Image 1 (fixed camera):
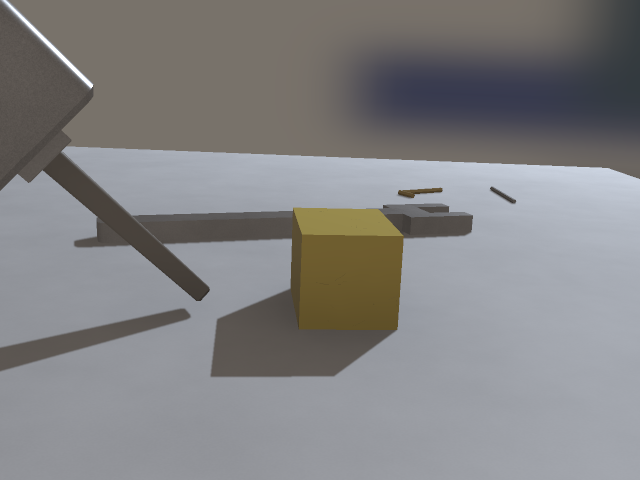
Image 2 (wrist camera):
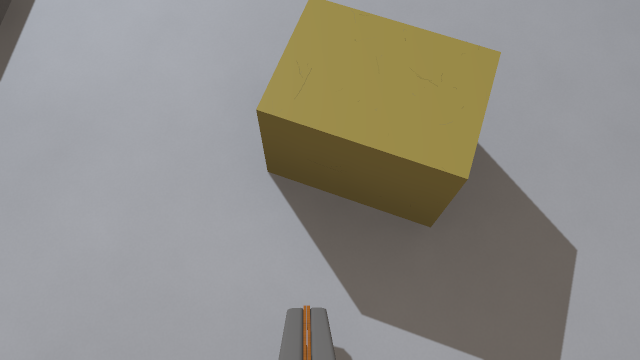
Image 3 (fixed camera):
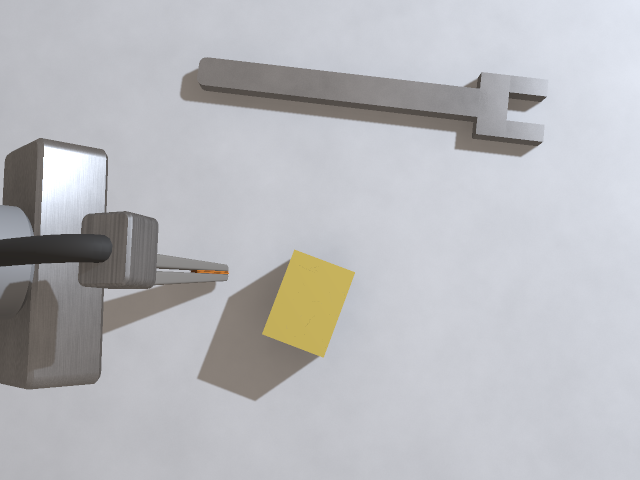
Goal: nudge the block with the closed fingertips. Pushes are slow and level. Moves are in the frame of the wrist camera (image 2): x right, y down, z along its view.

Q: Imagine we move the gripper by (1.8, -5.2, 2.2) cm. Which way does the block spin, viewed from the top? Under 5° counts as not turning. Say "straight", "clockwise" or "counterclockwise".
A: straight

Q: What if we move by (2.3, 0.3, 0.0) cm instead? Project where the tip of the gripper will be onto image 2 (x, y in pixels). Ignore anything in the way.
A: (376, 325)

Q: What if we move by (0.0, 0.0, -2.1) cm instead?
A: (304, 337)
